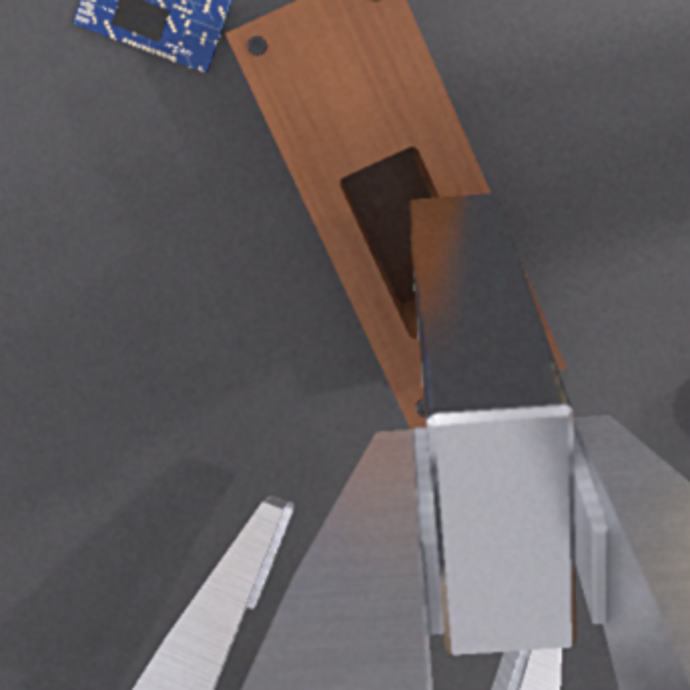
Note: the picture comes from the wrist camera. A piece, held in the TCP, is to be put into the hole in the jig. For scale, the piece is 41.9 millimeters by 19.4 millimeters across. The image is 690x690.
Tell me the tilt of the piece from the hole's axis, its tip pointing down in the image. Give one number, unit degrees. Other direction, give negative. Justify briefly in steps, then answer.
Tip at (457, 282)
50 mm back along its center line: (480, 405)
If it were straight, that would be at (495, 342)
The difference has a component of 65.4 px down in the image
At about 5.62 px/mm, that's 65.4 / 5.62 = 11.6 mm
Its tail end leans asin(11.6 / 50) = 13° that way, so its tip points up in the image
=> -13

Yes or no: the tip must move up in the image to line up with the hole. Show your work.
Tip at (457, 282), hole at (413, 244)
Gap along the axis ≈ 13.2 mm
Pushed straight in, it lands at (450, 271)
Its miss has a component of 27.6 px down in the image
Scale that way ≈ 4.16 px/mm
Offset = 27.6 / 4.16 = 6.6 mm
=> Yes

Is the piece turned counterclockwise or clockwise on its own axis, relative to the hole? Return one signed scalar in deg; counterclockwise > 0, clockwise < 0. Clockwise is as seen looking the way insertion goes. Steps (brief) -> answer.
Across its tip, its midline runs from (418, 285) to (497, 279)
Matched to the hole, that would run from (421, 297) to (494, 268)
So it's rolled about 19° clockwise
=> -19

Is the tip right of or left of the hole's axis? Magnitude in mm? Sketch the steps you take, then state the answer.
Tip at (457, 282), hole at (413, 244)
Gap along the axis ≈ 13.2 mm
Pushed straight in, it lands at (450, 271)
Its miss has a component of 37.3 px right
Scale that way ≈ 4.22 px/mm
Offset = 37.3 / 4.22 = 8.8 mm
=> Right, 8.8 mm

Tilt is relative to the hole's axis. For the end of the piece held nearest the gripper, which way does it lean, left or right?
left

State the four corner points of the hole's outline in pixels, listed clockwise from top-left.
(337, 179), (415, 144), (488, 306), (411, 341)

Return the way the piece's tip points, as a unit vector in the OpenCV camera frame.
[0.01, -0.37, 0.93]
